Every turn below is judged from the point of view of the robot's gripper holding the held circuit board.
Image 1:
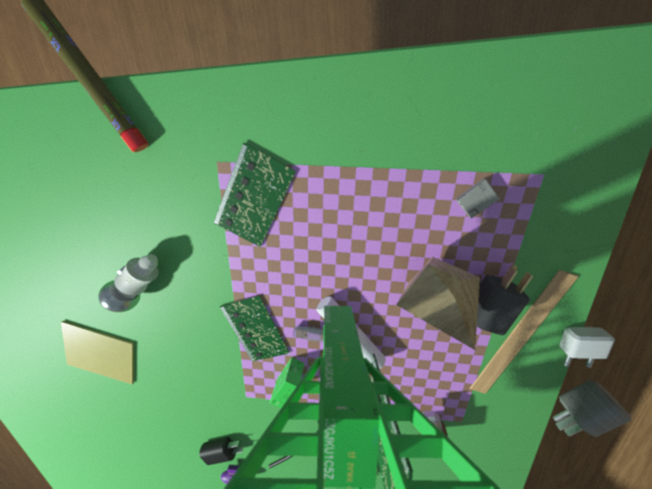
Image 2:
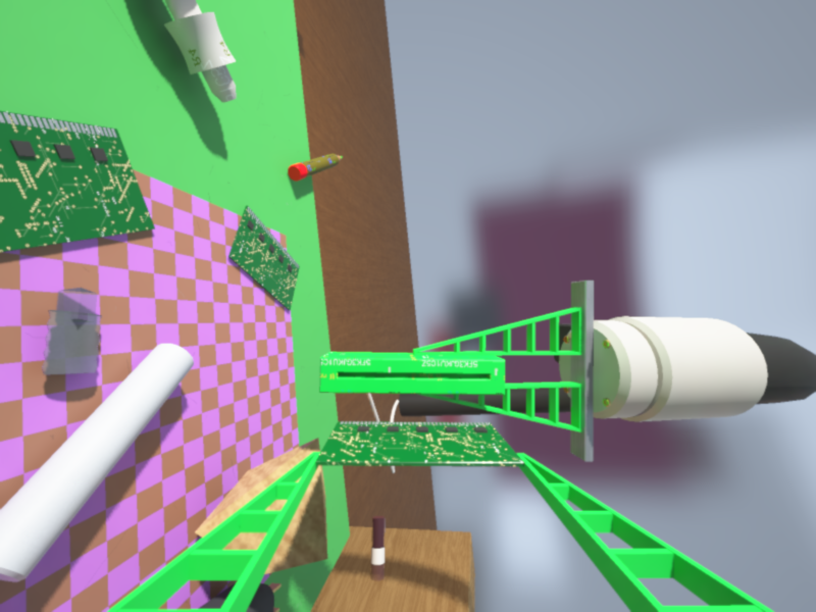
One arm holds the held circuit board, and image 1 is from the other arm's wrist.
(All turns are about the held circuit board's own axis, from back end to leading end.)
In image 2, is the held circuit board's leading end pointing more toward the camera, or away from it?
away
